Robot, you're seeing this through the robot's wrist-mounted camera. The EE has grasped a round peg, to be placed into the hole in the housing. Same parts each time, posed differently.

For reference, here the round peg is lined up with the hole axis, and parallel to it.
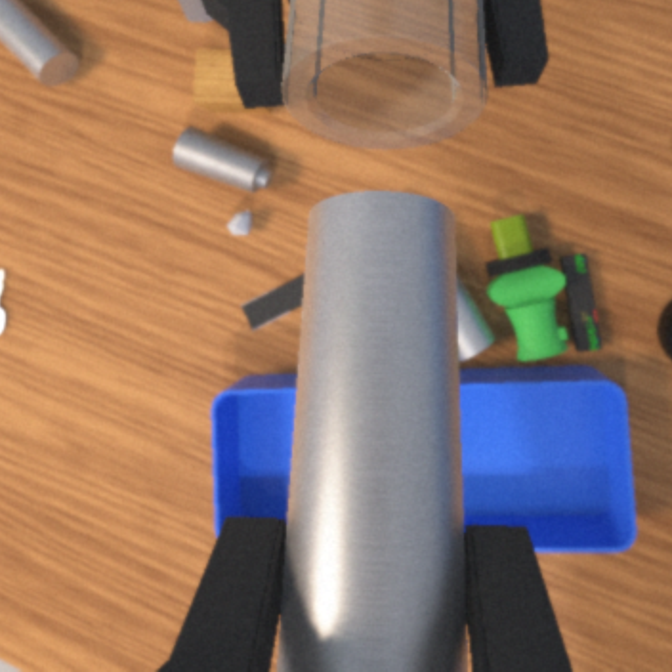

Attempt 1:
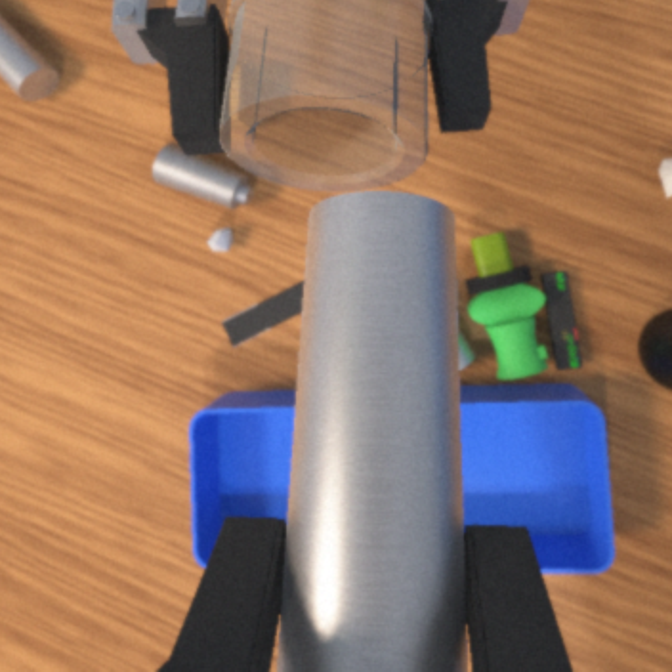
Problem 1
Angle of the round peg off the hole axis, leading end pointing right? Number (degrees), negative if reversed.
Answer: 0
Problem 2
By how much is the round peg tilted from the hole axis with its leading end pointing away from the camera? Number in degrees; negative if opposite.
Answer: 0
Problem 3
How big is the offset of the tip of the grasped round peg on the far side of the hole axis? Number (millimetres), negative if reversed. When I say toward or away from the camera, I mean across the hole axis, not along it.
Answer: -3
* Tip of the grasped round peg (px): [381, 219]
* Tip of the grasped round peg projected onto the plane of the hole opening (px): [383, 147]
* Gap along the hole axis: 17 mm

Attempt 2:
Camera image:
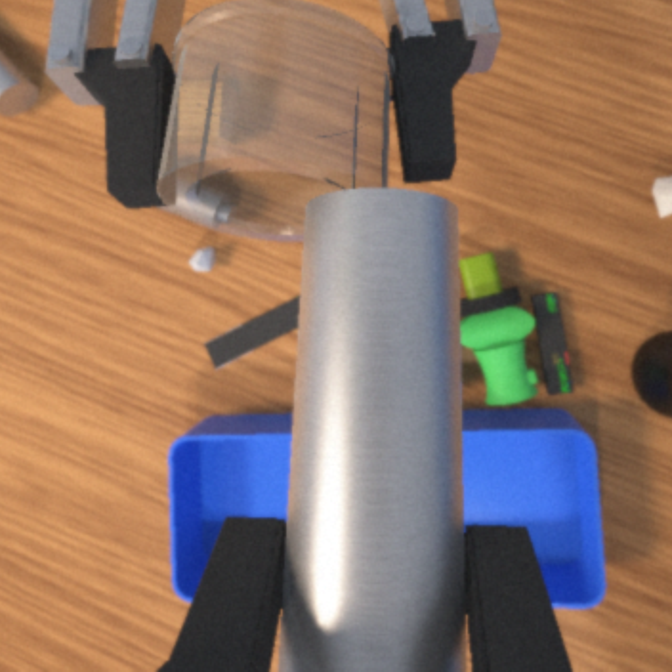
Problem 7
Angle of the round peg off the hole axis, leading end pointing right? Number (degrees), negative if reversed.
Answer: -1
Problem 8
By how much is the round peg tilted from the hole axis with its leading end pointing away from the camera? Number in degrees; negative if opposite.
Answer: -5
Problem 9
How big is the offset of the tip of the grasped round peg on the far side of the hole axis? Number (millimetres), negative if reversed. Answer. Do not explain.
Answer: -5
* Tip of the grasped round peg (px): [381, 211]
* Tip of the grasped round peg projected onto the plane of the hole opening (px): [381, 205]
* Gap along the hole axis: 1 mm

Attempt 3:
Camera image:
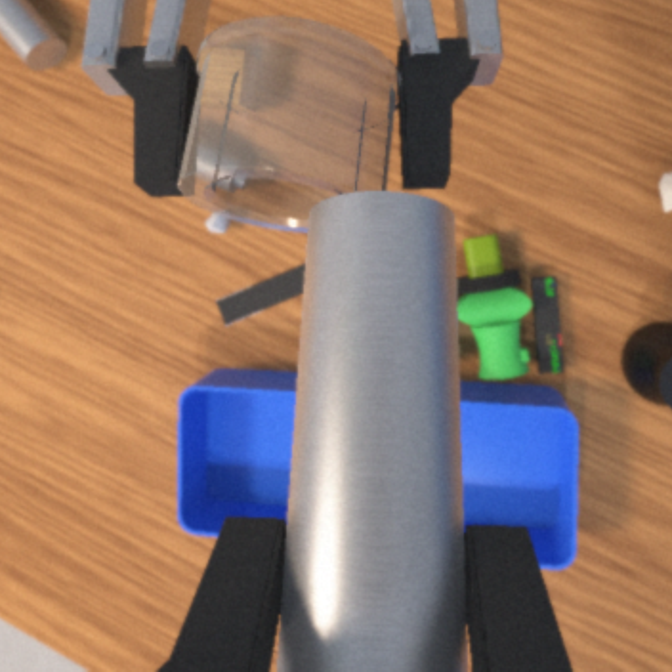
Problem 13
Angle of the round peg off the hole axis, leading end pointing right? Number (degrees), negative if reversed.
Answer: -4
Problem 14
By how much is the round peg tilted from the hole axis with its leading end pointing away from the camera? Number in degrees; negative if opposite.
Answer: 5
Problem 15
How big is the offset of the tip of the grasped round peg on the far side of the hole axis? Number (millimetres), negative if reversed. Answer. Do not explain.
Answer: -12
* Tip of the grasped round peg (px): [381, 219]
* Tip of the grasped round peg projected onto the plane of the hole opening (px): [383, 203]
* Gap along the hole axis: 4 mm

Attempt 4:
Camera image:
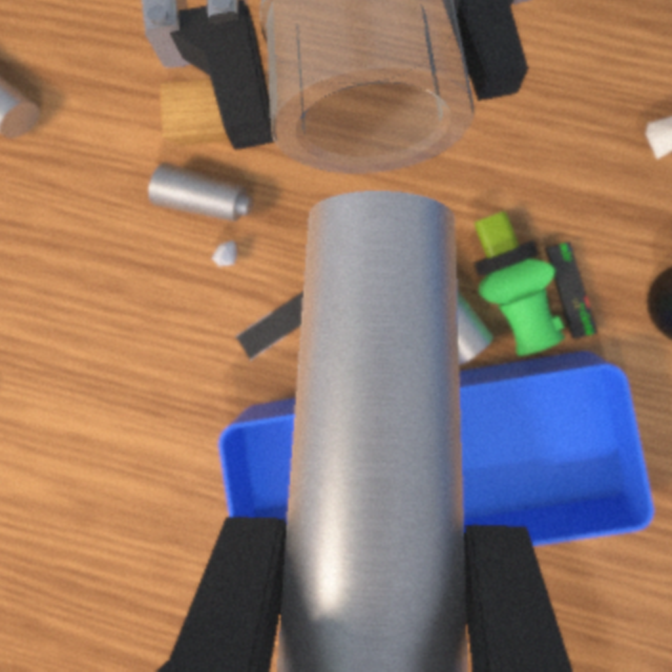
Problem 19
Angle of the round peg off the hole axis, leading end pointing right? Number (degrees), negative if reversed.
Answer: 7
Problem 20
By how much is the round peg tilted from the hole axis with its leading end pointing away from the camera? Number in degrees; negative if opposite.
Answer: 0
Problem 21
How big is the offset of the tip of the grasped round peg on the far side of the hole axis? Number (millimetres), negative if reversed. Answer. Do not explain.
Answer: -3
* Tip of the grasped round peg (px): [381, 219]
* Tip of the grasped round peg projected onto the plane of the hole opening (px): [370, 123]
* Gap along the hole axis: 23 mm

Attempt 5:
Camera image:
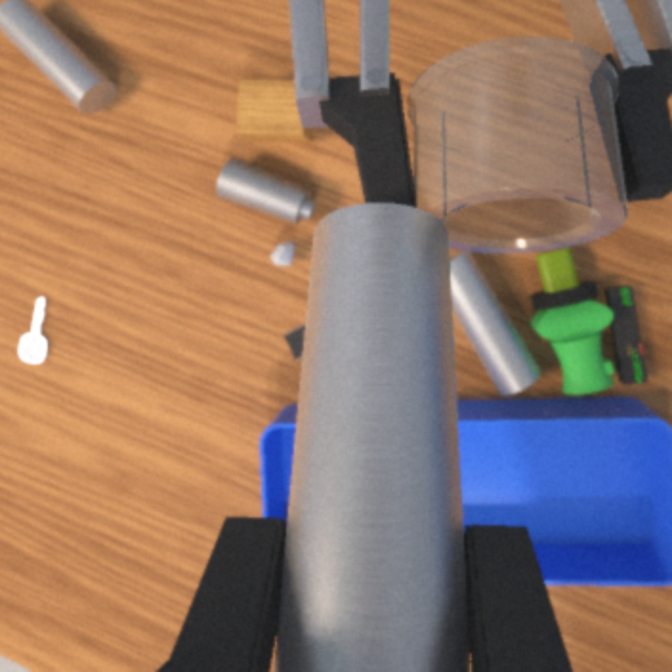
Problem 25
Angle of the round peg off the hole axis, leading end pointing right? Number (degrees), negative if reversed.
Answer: -1
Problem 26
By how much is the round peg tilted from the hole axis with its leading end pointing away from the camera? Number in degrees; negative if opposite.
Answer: 11
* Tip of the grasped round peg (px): [381, 238]
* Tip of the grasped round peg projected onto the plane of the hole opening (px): [381, 225]
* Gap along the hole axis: 3 mm

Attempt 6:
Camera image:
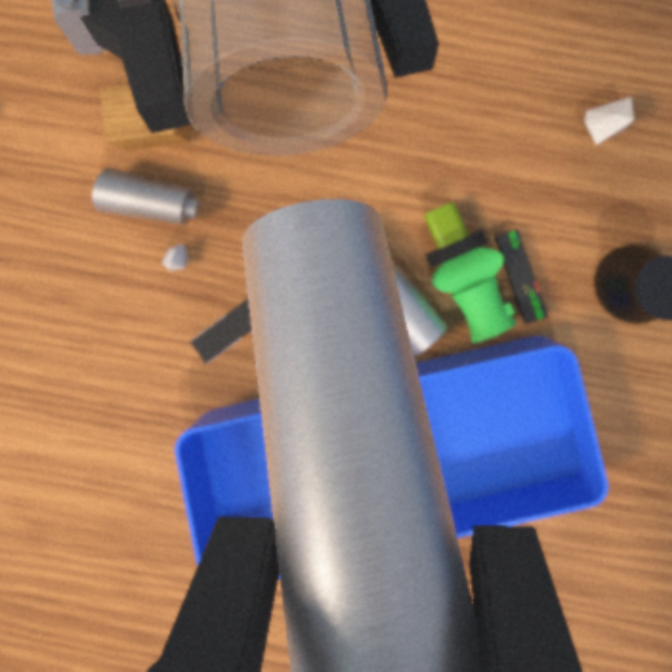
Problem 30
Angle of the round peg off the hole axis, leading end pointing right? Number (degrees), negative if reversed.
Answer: -2
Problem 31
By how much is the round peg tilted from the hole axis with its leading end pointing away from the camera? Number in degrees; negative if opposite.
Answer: 4
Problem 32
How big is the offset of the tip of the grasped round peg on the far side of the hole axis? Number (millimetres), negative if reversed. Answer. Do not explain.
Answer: 3
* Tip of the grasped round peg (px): [313, 233]
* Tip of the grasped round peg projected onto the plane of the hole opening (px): [297, 114]
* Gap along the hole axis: 31 mm

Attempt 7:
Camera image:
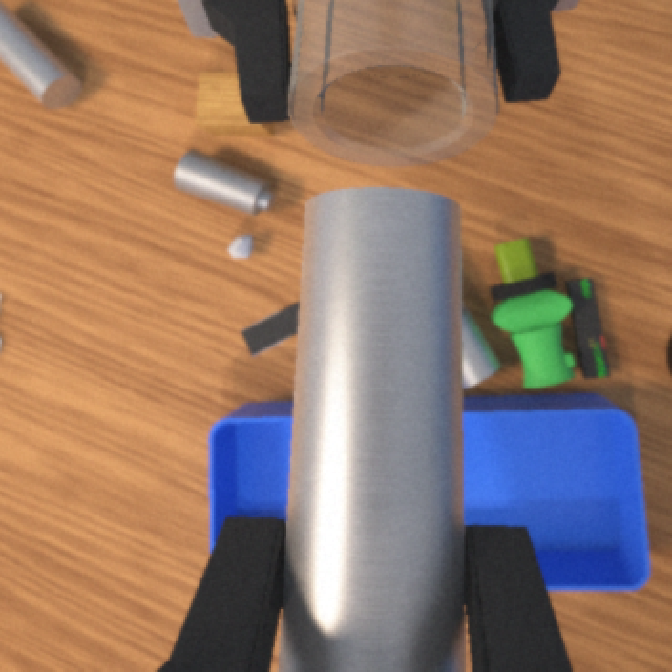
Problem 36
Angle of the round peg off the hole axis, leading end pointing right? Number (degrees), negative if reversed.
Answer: 0
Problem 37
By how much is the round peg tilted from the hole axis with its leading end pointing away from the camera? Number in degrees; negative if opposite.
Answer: -10
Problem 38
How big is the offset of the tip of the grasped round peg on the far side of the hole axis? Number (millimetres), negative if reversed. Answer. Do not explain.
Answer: -5
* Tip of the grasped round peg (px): [383, 209]
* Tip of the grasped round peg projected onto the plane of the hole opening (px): [385, 105]
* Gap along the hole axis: 24 mm
